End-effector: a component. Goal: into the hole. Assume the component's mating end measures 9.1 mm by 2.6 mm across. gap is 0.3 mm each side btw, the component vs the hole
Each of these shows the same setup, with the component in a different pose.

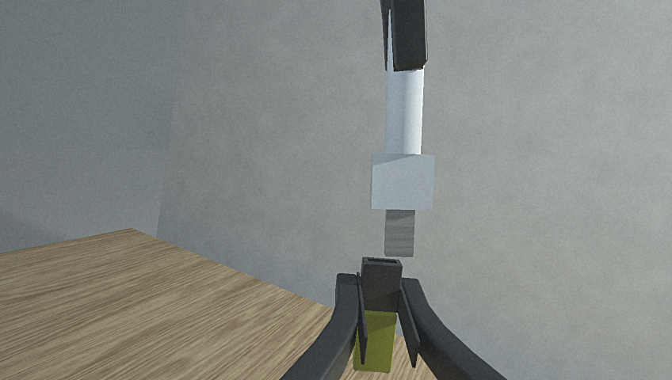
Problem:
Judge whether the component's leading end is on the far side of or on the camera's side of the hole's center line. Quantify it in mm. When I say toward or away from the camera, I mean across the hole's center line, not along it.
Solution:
Camera's side, 4 mm
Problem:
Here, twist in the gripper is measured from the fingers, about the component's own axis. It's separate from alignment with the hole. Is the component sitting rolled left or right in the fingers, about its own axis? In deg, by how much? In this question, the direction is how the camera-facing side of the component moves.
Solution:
0°
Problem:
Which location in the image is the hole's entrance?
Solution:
[382, 260]
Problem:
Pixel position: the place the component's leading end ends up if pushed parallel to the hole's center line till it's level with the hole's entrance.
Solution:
[397, 266]
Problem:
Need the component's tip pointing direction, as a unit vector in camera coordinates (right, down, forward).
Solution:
[-0.03, 1.00, 0.07]

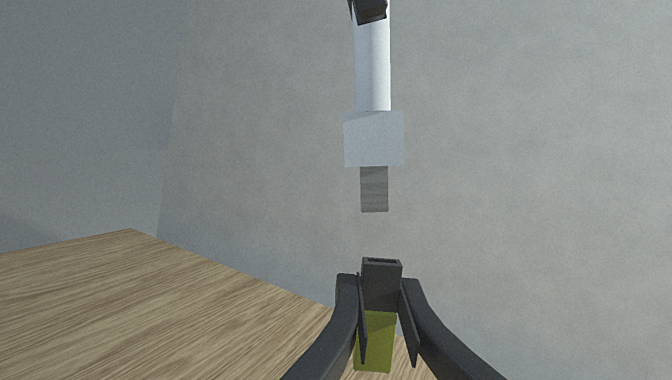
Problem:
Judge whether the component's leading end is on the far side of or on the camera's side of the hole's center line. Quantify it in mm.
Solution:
Far side, 1 mm
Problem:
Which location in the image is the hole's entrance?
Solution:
[382, 260]
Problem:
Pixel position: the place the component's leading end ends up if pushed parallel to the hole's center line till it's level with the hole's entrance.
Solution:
[369, 258]
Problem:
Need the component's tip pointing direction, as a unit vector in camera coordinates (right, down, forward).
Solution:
[0.03, 0.99, 0.17]

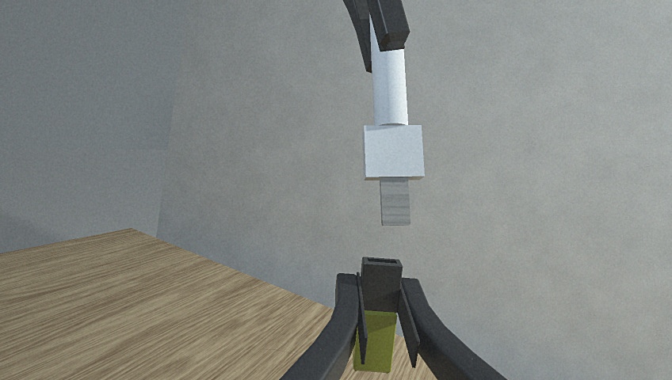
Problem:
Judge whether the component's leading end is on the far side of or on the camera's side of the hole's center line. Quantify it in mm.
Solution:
Camera's side, 2 mm
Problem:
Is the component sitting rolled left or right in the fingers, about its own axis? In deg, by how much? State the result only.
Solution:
Left, 7°
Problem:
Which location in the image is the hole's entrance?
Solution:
[382, 260]
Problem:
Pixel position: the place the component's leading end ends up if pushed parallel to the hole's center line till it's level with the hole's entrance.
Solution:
[391, 264]
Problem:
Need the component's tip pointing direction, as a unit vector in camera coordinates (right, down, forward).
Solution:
[0.02, 0.98, -0.18]

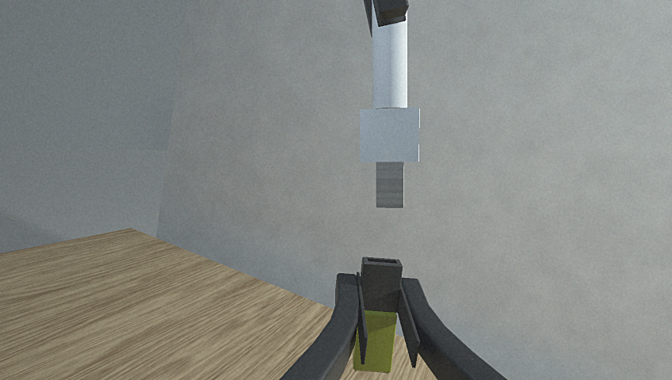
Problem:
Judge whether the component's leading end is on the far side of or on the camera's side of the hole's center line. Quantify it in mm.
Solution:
Far side, 4 mm
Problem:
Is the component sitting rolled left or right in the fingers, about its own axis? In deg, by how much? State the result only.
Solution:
Left, 14°
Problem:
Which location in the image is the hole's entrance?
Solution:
[382, 260]
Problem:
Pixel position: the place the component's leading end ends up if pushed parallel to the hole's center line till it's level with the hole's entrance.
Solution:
[384, 257]
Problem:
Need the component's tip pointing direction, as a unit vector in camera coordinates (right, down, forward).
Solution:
[0.01, 1.00, 0.09]
